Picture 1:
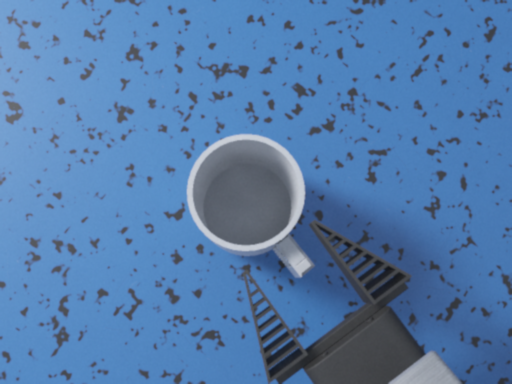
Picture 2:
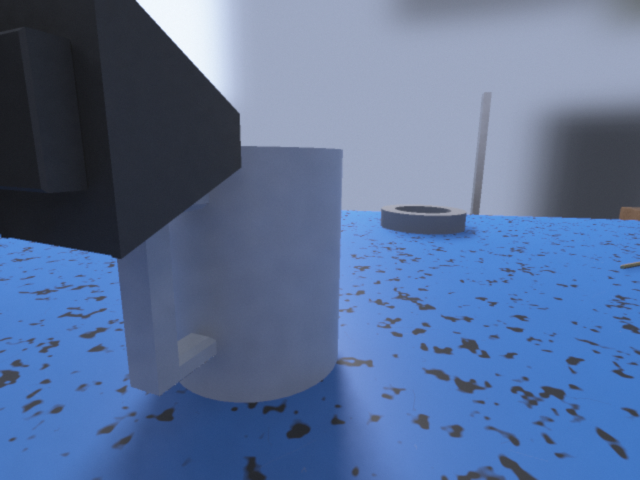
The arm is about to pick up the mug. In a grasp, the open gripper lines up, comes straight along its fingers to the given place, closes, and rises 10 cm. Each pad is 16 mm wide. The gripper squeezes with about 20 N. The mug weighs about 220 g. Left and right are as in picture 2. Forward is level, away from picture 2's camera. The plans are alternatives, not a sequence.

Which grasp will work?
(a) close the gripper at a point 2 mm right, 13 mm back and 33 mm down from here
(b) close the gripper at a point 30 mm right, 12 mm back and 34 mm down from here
(a)

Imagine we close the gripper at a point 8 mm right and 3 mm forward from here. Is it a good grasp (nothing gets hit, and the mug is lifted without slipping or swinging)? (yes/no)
no

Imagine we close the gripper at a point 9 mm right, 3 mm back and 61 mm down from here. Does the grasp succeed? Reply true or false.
true

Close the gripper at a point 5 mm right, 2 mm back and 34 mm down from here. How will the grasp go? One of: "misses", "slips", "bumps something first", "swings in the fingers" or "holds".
holds

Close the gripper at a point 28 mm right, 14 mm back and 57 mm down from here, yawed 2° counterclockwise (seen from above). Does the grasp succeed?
No

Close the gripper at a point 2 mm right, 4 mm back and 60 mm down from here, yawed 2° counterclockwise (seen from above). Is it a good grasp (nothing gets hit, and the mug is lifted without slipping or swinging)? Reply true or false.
true

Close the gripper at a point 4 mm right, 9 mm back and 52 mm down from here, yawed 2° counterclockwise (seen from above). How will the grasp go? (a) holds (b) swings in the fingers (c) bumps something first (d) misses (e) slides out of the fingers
a
